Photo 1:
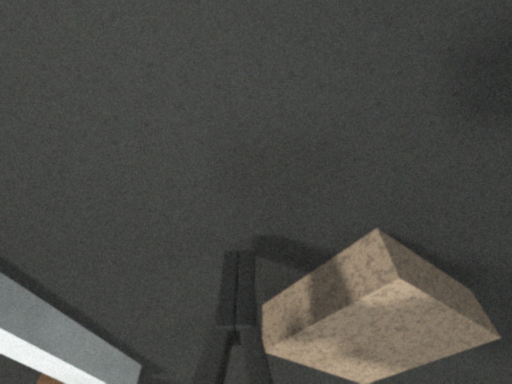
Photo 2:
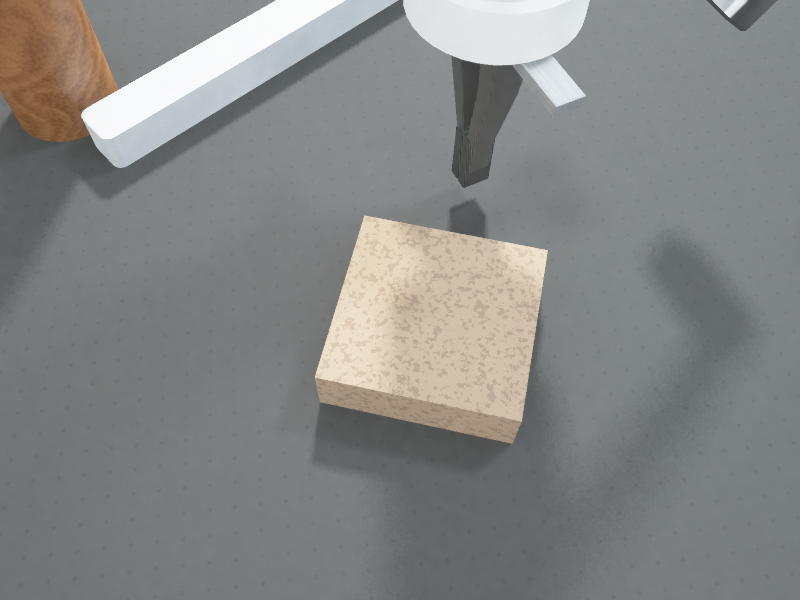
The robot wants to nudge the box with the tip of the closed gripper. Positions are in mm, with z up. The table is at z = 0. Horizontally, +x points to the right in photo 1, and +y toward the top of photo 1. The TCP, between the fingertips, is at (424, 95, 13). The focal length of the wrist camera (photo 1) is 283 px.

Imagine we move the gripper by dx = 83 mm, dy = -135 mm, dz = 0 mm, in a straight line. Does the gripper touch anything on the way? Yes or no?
Yes

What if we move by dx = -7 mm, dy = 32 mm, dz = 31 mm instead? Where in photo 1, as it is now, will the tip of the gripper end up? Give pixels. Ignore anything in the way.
(204, 282)

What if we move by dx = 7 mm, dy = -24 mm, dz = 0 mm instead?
(256, 293)

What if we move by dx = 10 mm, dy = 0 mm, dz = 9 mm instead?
(264, 280)

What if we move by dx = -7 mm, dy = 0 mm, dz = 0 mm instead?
(224, 260)
